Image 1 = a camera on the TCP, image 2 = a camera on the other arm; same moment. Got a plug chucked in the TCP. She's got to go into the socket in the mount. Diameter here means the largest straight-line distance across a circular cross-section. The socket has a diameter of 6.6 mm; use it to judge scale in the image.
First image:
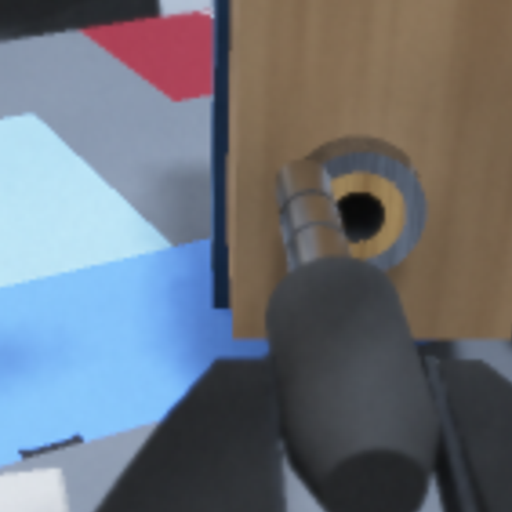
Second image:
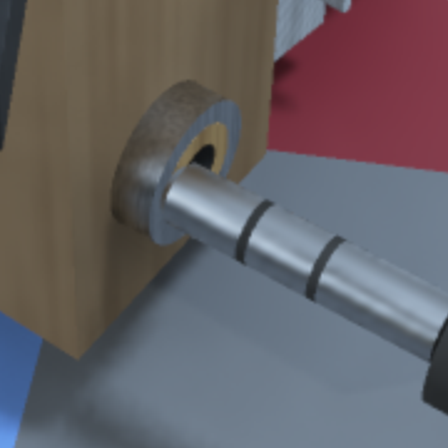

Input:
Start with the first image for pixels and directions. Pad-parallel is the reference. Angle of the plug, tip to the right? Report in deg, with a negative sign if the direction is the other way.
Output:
-2
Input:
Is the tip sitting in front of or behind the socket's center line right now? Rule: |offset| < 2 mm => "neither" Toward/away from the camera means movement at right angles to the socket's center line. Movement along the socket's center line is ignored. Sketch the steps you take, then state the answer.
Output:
The first image: tip at (300, 181), socket at (357, 217)
The second image: tip at (173, 189), socket at (196, 173)
Let g be the gap along the axis, d the offset away from the first image's camera, and s the offset to the right in the first image
s ≈ -5.5 mm
In the first image it looks -5.6 mm out along the axis: 0.45 g + 0.89 d + 0.04 s = -5.6
In the second image it looks -1.2 mm out along the axis: 0.93 g + 0.34 d + 0.14 s = -1.2
Solving: g = 2.1 mm, d = -7.1 mm
Answer: In front
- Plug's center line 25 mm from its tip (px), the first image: (326, 290)
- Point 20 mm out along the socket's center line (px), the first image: (378, 302)
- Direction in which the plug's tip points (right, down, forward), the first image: [-0.02, -0.59, 0.81]
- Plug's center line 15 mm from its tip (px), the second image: (309, 259)
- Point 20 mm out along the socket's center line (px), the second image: (367, 265)
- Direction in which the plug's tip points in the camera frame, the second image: [-0.83, -0.38, 0.41]
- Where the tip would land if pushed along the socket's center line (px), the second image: (155, 179)
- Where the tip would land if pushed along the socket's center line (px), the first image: (299, 173)
